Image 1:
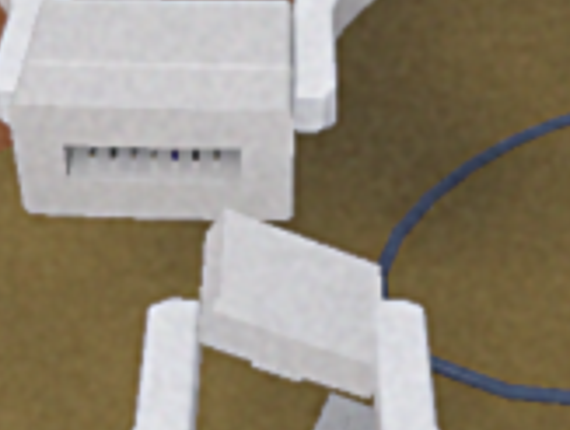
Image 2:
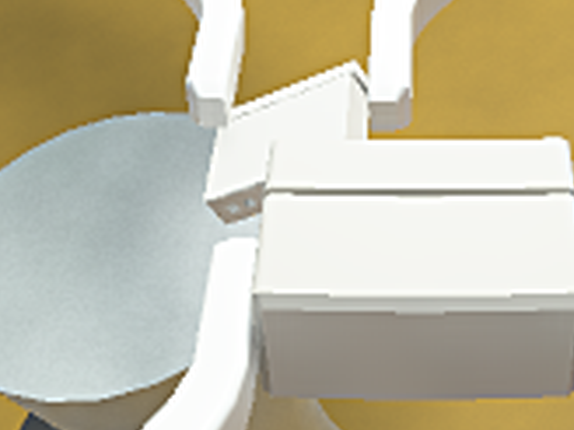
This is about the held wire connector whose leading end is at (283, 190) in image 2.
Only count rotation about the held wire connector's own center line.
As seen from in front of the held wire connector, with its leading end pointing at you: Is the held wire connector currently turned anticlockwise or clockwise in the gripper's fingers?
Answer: Anticlockwise
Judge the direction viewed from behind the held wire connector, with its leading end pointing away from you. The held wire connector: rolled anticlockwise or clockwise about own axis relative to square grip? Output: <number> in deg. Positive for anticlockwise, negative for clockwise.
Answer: -28.6
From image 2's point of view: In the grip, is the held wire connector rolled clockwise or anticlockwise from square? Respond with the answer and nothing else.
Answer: Anticlockwise
